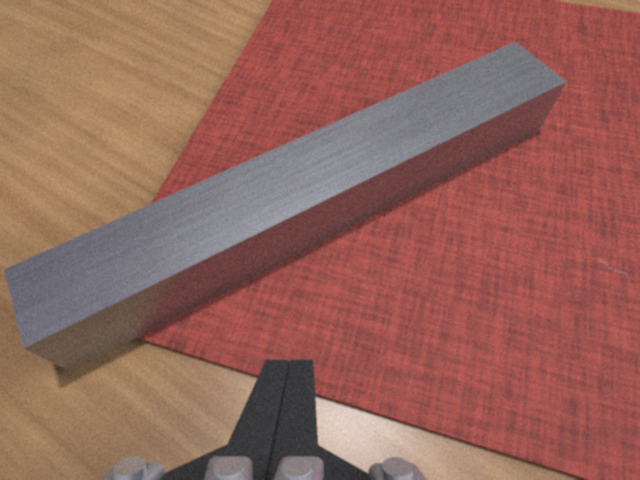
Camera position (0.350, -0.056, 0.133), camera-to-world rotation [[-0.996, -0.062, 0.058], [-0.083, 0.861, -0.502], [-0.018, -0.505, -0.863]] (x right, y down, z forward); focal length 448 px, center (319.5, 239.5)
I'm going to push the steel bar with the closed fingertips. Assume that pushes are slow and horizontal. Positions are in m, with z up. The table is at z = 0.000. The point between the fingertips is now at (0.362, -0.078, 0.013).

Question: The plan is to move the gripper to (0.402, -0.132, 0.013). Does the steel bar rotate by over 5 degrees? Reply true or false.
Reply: true

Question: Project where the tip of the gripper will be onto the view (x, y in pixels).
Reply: (186, 216)

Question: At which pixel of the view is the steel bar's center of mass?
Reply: (319, 187)
